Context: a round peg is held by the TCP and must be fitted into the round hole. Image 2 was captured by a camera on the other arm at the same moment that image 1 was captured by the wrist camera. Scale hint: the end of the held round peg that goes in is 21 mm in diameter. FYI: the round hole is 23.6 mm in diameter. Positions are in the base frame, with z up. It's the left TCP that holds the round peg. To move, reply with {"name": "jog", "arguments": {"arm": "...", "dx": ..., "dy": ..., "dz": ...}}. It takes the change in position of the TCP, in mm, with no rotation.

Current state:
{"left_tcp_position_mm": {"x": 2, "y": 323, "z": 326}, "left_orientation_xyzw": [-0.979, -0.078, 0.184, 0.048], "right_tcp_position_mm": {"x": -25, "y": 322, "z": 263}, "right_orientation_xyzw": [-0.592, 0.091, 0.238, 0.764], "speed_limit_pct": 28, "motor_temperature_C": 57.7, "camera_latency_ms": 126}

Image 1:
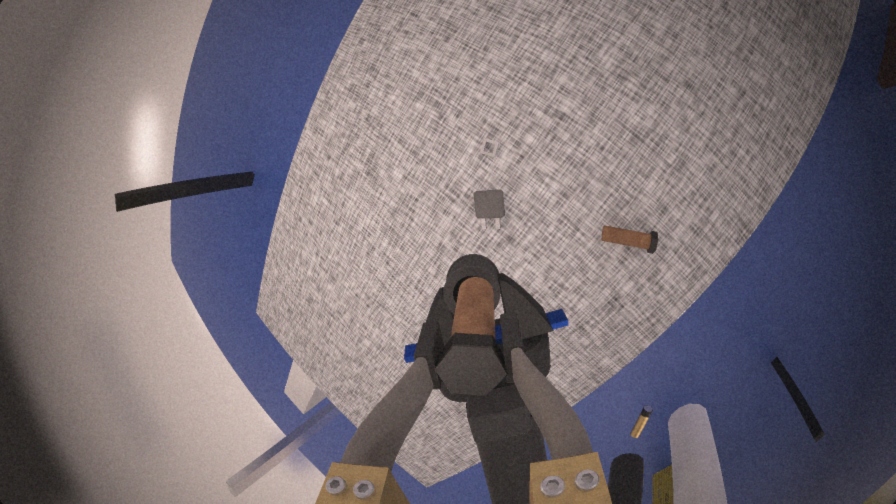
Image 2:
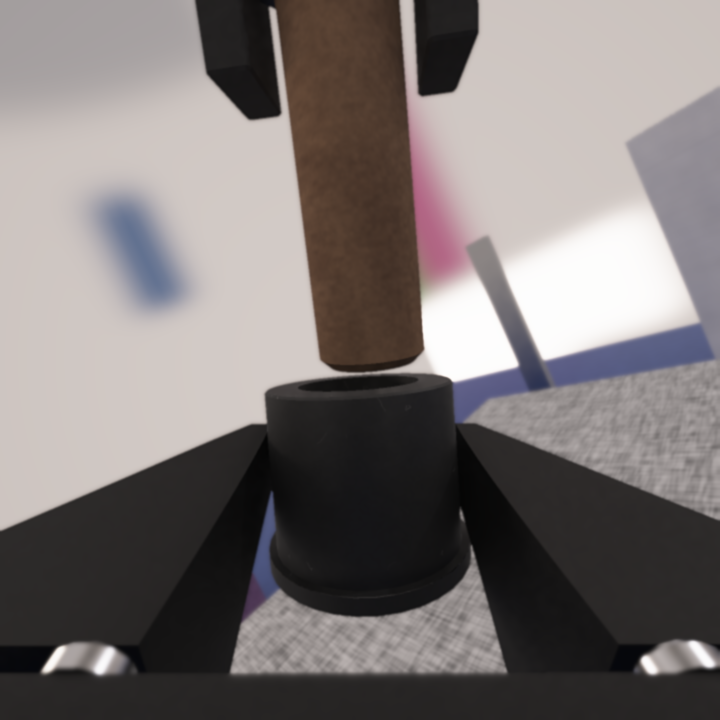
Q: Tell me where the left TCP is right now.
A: {"x": 2, "y": 323, "z": 326}
